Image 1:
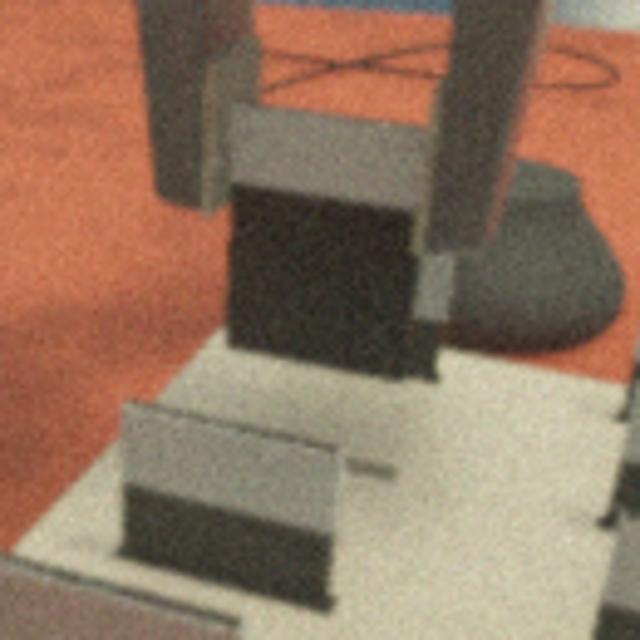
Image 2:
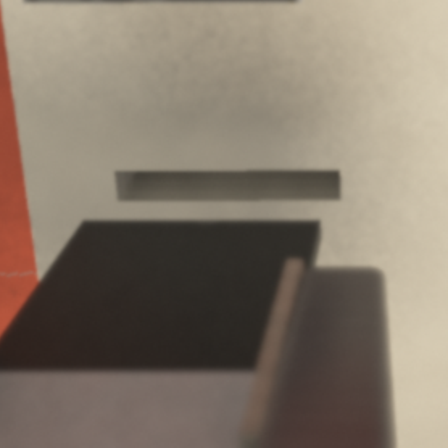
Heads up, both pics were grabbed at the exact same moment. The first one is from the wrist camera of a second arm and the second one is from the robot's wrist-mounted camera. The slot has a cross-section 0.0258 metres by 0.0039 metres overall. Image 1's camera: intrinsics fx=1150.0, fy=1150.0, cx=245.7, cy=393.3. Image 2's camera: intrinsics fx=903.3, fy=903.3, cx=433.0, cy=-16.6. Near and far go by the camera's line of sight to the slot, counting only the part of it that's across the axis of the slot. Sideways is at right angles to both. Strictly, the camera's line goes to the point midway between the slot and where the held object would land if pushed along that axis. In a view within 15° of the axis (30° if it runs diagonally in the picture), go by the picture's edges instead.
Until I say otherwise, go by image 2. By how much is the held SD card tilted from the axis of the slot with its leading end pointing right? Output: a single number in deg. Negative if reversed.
1

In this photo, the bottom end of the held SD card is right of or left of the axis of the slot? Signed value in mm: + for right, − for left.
-0.7

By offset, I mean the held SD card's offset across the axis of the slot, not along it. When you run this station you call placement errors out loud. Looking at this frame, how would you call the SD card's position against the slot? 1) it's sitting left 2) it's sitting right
1

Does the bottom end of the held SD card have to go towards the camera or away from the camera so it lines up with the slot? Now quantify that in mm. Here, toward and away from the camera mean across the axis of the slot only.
1.8 mm away

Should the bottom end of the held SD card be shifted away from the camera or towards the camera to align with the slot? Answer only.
away
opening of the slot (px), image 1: (301, 452)
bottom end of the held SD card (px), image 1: (313, 364)
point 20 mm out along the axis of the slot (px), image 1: (313, 314)
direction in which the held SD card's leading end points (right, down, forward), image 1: [-0.05, 0.88, 0.47]
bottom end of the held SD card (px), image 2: (203, 228)
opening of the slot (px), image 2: (228, 185)
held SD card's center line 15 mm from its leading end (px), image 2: (160, 321)
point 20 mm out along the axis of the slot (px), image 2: (183, 290)
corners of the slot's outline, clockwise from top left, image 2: (114, 171), (340, 169), (341, 200), (117, 201)
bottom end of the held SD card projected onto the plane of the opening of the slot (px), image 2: (228, 171)
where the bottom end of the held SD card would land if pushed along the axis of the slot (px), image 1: (306, 446)

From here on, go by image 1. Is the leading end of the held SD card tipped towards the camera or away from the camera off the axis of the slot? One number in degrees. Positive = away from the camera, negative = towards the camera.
0
